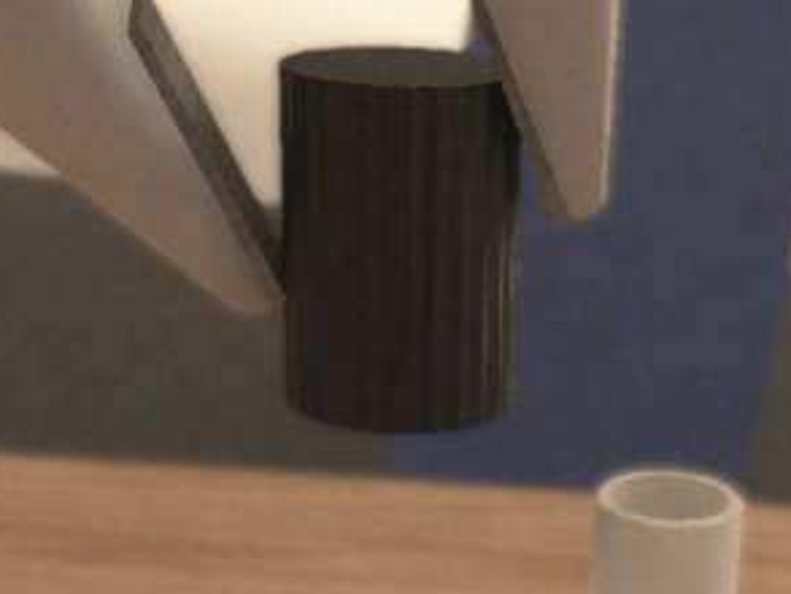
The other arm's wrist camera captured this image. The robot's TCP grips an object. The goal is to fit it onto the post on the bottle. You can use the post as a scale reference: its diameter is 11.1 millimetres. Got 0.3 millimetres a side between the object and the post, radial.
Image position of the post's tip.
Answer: (669, 496)
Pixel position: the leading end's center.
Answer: (400, 395)
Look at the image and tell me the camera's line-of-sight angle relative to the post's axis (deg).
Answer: 68°
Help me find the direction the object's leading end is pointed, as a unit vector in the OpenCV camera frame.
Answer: [-0.05, 0.91, 0.40]
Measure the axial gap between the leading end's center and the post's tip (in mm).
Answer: 6.8 mm
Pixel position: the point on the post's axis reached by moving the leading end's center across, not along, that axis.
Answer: (675, 411)
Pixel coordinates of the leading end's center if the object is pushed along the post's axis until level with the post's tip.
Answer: (399, 482)
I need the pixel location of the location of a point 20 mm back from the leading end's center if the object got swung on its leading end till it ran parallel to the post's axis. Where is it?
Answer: (401, 120)
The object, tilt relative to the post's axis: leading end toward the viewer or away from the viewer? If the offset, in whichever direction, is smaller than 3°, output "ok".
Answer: ok
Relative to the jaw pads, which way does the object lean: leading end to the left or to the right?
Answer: Left
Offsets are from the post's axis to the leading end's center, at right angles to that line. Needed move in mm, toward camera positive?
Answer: 0.9 mm
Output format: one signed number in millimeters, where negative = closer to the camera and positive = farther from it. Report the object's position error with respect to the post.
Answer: 0.9
